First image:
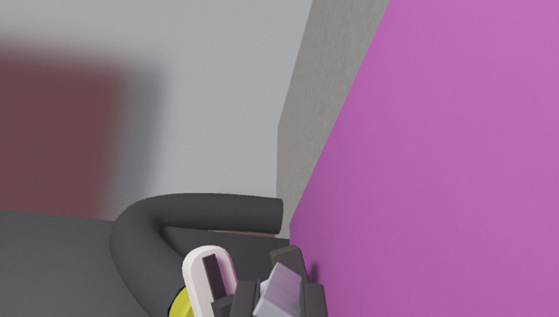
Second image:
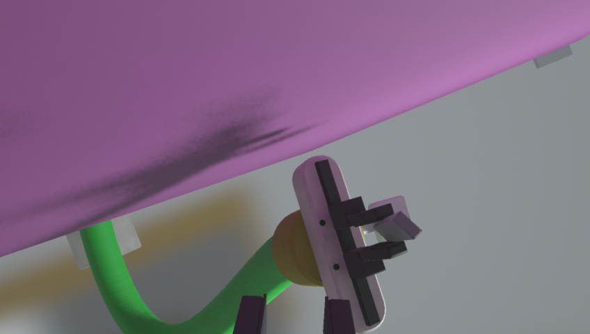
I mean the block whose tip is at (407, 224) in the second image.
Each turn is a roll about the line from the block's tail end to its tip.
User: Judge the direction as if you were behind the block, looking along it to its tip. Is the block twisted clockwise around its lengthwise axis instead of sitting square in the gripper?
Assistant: yes
